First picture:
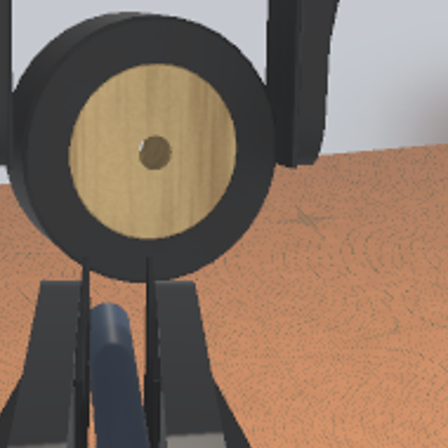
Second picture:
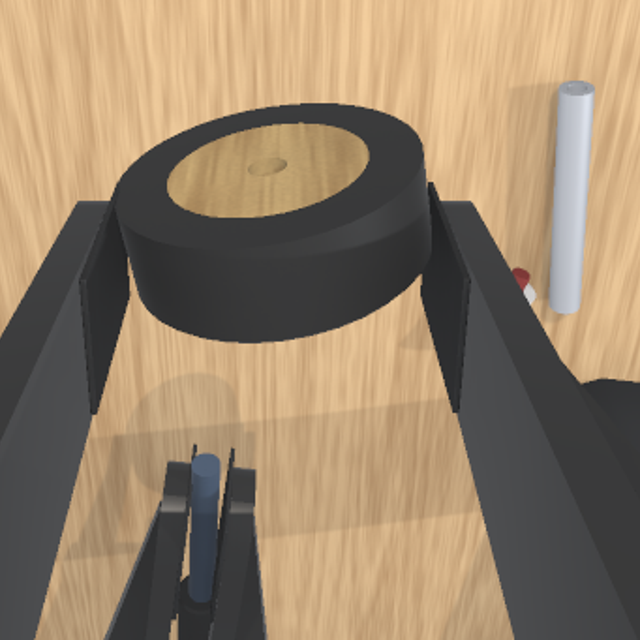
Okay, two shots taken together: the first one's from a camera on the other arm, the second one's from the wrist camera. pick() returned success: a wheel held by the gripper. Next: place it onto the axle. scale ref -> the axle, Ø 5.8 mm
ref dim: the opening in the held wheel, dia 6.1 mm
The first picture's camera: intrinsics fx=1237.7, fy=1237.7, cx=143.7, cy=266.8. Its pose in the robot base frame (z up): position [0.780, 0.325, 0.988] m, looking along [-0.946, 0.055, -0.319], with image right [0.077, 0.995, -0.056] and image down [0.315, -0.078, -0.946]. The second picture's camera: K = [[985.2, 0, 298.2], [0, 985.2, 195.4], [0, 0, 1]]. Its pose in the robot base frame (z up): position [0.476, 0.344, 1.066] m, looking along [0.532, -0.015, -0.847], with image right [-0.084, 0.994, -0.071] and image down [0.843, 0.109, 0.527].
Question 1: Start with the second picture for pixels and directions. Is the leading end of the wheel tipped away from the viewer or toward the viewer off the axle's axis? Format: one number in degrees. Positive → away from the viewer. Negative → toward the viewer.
-9
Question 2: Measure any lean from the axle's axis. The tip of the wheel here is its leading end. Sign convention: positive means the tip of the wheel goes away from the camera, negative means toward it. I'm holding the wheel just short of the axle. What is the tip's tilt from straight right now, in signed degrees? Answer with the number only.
-9
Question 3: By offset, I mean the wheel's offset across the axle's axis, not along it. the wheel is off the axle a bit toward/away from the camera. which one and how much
toward, 5 mm
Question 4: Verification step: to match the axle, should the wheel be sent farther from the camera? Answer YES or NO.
YES
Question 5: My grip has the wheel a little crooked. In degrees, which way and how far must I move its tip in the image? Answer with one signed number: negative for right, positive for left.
13°
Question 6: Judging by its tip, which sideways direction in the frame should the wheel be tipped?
Left
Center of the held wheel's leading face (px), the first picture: [155, 153]
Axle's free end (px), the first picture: [107, 322]
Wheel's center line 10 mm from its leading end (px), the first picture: [137, 145]
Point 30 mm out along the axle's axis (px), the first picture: [97, 239]
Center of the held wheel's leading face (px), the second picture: [284, 255]
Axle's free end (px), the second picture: [206, 464]
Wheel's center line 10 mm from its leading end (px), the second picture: [273, 201]
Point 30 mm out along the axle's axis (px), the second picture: [209, 359]
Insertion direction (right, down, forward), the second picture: [-0.08, 0.80, 0.60]
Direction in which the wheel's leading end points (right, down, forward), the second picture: [0.15, 0.87, 0.46]
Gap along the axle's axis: 60 mm
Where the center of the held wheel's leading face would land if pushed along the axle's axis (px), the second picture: [263, 487]
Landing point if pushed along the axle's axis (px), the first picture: [195, 289]
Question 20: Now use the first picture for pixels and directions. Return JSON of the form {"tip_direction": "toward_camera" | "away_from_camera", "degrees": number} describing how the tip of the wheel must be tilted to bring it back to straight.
{"tip_direction": "away_from_camera", "degrees": 6}
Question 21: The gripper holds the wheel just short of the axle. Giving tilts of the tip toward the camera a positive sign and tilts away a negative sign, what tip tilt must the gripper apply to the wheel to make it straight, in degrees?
-6°
